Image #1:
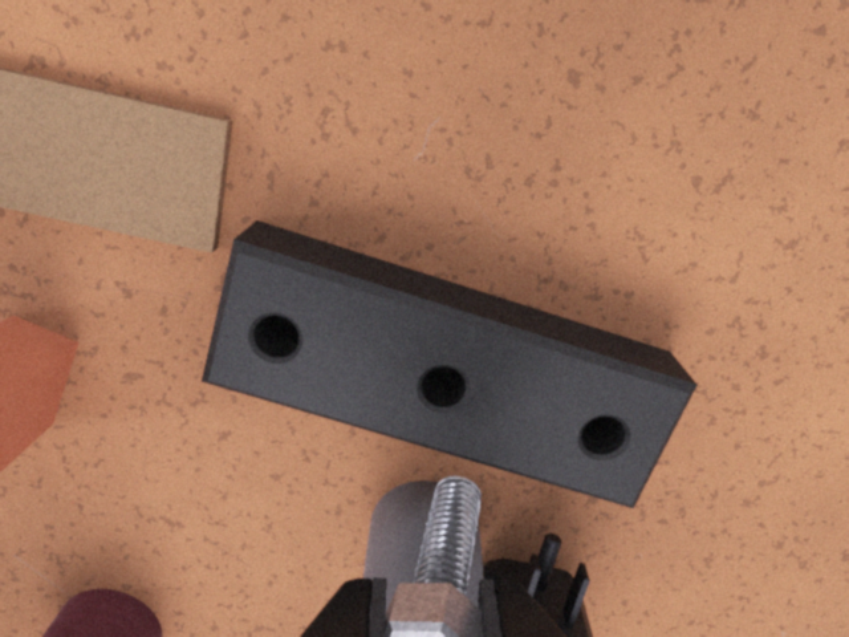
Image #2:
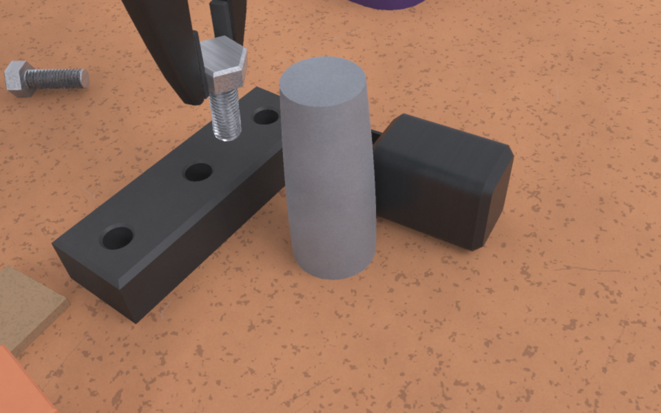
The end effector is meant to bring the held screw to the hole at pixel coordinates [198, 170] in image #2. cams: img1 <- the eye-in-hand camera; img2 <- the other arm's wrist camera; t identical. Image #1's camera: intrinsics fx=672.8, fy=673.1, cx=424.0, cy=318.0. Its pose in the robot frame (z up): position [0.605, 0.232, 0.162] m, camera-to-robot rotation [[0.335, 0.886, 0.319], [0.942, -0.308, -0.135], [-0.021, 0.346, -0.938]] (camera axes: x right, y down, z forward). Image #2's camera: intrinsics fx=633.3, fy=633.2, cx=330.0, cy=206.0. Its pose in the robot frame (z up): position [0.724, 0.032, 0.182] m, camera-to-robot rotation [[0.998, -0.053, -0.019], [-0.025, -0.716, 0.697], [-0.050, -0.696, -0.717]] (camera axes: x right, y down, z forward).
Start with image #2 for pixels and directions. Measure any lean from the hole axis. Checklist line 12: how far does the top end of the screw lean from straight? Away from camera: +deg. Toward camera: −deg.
-14°
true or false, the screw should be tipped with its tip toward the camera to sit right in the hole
true
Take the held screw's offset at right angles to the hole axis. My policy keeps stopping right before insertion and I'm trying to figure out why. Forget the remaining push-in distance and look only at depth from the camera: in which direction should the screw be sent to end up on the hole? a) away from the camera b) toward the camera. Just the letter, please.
a
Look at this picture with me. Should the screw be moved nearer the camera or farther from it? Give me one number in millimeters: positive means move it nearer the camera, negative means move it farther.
-5.5 mm
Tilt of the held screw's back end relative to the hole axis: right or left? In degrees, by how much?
right, 3 degrees
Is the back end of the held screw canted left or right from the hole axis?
right
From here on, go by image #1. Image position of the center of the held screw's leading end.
[458, 492]
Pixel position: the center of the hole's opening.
[443, 389]
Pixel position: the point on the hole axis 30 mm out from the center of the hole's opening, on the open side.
[444, 460]
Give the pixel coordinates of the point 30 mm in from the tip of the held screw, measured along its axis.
[433, 617]
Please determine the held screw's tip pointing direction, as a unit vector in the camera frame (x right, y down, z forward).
[0.19, -0.50, 0.84]
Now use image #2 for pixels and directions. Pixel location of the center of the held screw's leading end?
[227, 131]
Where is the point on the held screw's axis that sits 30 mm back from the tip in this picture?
[220, 71]
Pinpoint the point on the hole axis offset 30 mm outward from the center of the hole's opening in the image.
[180, 106]
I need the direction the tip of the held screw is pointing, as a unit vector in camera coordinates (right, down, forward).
[-0.07, 0.53, 0.85]
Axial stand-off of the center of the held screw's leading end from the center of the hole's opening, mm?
19.5 mm
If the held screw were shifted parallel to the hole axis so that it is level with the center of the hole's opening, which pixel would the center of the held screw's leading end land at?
[236, 171]
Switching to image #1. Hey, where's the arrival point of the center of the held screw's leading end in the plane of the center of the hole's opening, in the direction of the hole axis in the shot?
[456, 443]
